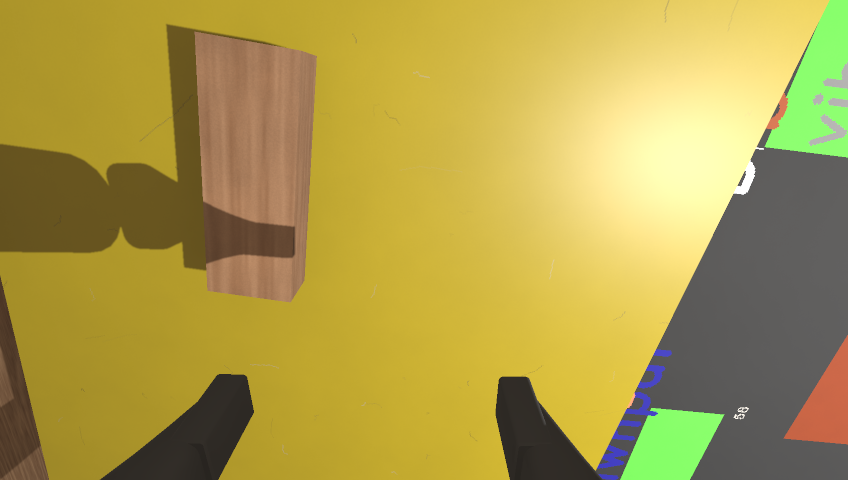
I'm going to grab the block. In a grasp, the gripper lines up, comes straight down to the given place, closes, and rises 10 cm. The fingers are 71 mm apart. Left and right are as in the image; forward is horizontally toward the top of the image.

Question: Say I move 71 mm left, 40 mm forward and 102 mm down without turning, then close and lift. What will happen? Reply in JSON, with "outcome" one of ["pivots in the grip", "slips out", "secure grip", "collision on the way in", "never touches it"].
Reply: {"outcome": "secure grip"}
